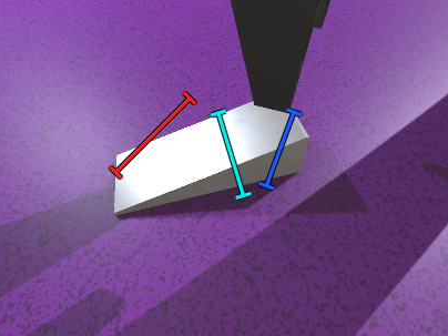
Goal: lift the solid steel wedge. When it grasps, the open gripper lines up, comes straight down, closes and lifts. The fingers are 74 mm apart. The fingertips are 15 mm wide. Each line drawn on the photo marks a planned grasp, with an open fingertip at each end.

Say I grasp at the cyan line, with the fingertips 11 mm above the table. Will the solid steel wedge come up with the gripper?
Yes.
